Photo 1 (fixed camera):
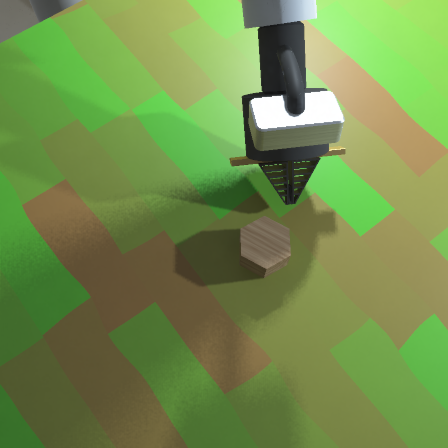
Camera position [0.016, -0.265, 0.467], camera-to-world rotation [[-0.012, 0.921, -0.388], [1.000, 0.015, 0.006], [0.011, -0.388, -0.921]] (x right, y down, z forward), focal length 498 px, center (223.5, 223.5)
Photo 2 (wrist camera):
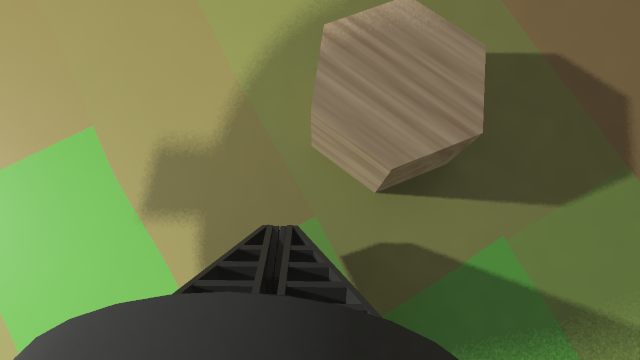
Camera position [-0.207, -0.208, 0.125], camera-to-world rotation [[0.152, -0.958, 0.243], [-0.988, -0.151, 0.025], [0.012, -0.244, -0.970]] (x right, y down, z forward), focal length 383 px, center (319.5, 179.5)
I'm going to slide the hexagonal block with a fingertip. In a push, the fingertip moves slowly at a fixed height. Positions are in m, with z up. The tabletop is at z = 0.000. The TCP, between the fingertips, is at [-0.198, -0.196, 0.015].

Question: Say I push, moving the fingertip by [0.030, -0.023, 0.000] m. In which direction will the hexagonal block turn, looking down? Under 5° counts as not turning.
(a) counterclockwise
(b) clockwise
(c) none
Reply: a

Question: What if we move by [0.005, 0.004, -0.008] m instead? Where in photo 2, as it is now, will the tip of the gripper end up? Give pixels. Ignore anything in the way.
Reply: [273, 220]

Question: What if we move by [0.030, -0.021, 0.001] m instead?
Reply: [366, 146]

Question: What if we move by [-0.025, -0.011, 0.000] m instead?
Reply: [302, 335]
